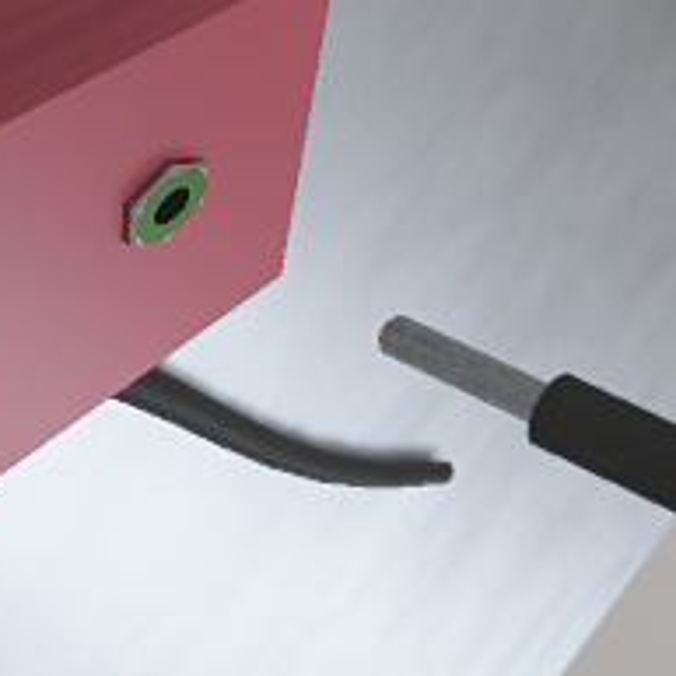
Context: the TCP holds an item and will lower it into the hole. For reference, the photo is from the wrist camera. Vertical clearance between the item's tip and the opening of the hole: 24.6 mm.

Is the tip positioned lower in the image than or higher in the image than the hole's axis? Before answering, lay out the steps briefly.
Tip at (388, 332), hole at (171, 206)
Gap along the axis ≈ 24.6 mm
Pushed straight in, it lands at (177, 183)
Its miss has a component of 21.6 px toward the top of the picture
Scale that way ≈ 10.95 px/mm
Offset = 21.6 / 10.95 = 2.0 mm
=> higher

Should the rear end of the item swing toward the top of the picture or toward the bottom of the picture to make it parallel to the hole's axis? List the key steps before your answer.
Tip at (388, 332)
30 mm back along its center line: (665, 463)
If it were straight, that would be at (651, 516)
The difference has a component of 49.7 px toward the top of the picture
At about 11.34 px/mm, that's 49.7 / 11.34 = 4.4 mm
Its rear end leans asin(4.4 / 30) = 8° that way, so its tip points toward the bottom of the picture
=> down

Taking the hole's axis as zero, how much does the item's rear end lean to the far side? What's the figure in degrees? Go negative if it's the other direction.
-13

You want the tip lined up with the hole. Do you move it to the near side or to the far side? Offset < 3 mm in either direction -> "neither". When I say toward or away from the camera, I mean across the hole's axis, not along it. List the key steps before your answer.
Tip at (388, 332), hole at (171, 206)
Gap along the axis ≈ 24.6 mm
Pushed straight in, it lands at (177, 183)
Its miss has a component of 10.3 px to the near side
Scale that way ≈ 5.11 px/mm
Offset = 10.3 / 5.11 = 2.0 mm
=> neither
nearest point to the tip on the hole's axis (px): (380, 352)
